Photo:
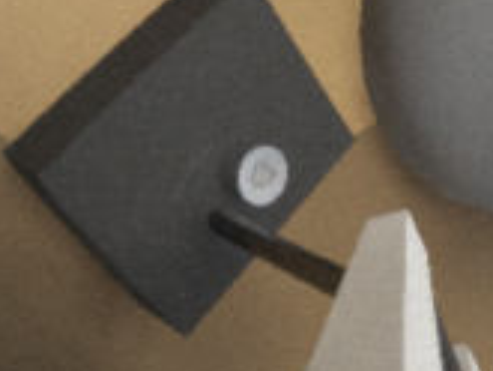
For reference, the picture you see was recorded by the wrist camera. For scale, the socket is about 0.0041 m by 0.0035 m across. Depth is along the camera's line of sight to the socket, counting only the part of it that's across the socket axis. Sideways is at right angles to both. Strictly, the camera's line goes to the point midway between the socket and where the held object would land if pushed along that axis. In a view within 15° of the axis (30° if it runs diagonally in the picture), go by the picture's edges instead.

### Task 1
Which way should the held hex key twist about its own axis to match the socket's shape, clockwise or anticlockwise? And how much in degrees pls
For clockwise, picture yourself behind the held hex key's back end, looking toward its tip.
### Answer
Unclear from this view: probably between 2 degrees anticlockwise and 36 degrees anticlockwise. A closer look or another angle would help.
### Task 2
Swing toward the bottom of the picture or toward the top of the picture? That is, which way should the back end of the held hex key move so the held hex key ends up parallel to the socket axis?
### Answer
up
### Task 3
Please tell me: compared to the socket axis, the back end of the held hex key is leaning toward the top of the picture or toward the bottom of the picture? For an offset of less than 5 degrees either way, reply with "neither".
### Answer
neither
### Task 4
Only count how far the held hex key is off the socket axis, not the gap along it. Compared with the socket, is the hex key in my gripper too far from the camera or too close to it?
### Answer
It's too close to the camera.
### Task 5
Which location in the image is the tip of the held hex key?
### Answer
(216, 218)
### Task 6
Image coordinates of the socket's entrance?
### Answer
(263, 175)
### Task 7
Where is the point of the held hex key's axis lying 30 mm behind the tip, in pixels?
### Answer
(384, 304)
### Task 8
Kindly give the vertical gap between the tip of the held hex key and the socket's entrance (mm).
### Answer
2 mm
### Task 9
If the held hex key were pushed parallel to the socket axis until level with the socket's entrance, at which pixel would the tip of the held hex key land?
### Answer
(209, 215)
